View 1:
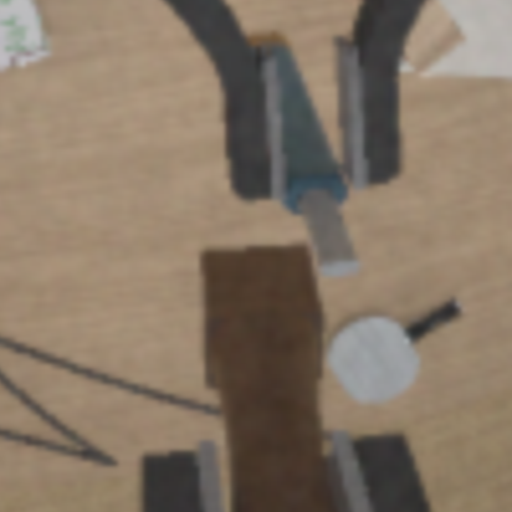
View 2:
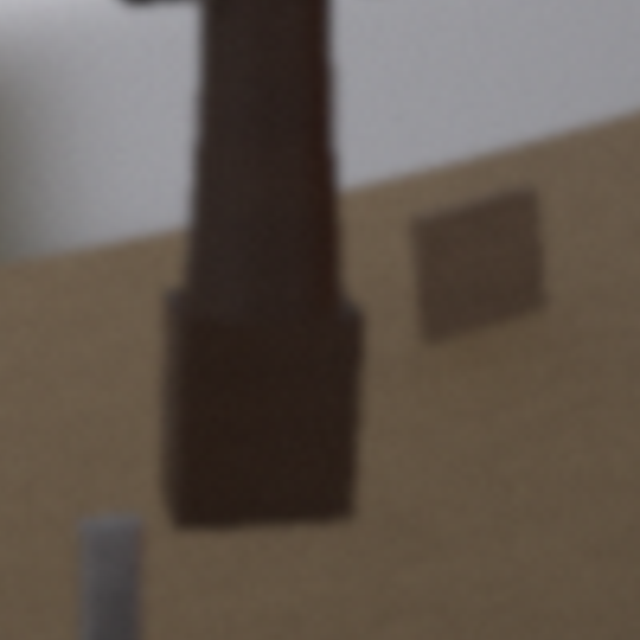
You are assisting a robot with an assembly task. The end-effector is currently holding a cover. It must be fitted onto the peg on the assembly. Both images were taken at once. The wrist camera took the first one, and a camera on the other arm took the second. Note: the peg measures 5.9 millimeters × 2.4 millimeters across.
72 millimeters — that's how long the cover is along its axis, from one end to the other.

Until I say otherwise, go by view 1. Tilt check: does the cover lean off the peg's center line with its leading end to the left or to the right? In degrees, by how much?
right, 2 degrees

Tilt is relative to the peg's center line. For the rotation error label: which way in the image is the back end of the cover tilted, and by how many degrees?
Left, 2°

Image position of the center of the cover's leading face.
(255, 280)

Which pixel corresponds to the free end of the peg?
(340, 268)

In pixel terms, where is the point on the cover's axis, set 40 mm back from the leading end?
(276, 453)

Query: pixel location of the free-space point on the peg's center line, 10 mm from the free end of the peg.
(352, 304)

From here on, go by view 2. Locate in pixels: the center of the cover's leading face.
(253, 503)

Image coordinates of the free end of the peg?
(109, 521)

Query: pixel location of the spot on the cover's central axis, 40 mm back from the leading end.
(265, 43)

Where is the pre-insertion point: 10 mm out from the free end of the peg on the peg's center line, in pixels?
(108, 413)

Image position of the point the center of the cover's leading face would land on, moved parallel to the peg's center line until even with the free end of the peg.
(253, 508)

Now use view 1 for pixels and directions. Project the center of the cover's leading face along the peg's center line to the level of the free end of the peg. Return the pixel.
(254, 278)
